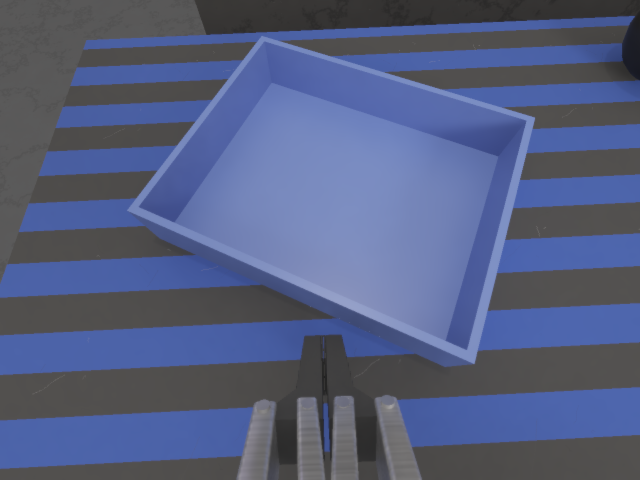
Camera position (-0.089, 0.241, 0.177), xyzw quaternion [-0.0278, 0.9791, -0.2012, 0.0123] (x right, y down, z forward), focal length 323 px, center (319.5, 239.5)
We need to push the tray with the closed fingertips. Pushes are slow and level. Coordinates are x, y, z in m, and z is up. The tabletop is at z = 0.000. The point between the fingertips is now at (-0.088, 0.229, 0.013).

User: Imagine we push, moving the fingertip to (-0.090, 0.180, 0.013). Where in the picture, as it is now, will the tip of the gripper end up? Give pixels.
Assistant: (332, 255)

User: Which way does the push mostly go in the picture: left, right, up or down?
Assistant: up

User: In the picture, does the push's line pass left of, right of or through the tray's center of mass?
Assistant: Through it

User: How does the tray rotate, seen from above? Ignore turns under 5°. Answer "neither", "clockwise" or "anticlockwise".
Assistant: neither
